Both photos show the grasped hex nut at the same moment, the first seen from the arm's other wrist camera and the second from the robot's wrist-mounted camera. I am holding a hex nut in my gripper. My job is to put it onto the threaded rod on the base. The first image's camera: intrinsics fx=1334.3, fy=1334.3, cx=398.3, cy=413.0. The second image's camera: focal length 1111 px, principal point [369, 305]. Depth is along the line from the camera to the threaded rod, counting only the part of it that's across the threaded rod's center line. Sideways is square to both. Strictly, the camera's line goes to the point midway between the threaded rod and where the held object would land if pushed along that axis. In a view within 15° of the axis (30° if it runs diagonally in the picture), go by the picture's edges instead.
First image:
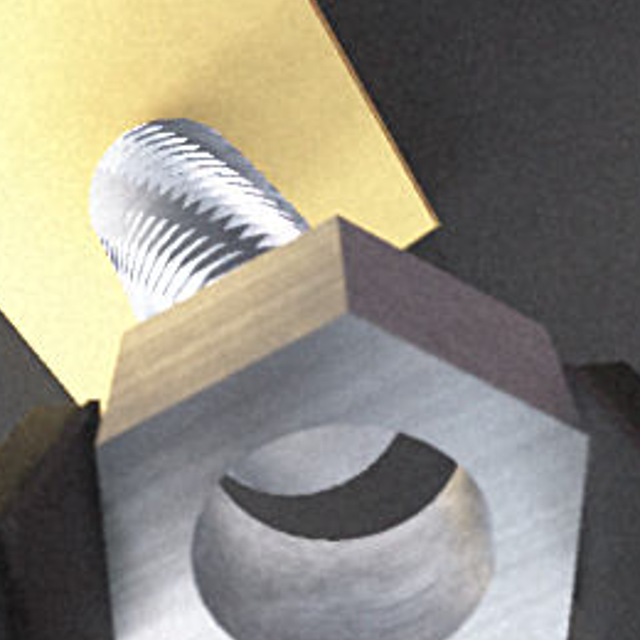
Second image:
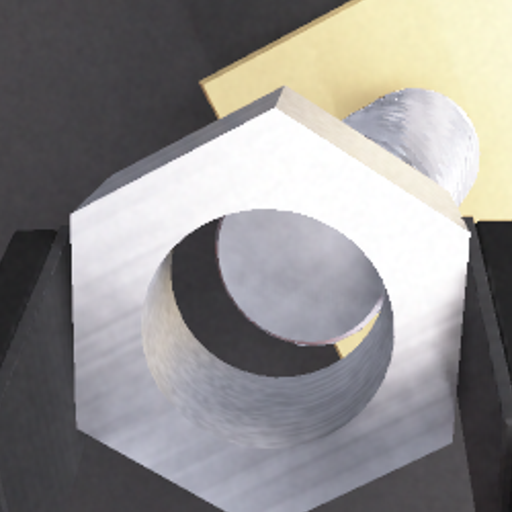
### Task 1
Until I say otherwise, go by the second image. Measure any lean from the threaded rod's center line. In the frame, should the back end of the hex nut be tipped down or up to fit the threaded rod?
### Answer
down
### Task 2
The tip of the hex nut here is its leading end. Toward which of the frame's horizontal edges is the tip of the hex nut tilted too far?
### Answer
Toward the bottom edge
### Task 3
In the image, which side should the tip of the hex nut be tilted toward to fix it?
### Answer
Right
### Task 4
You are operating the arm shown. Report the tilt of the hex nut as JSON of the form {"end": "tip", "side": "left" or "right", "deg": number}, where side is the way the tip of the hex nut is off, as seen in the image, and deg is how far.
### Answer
{"end": "tip", "side": "left", "deg": 16}
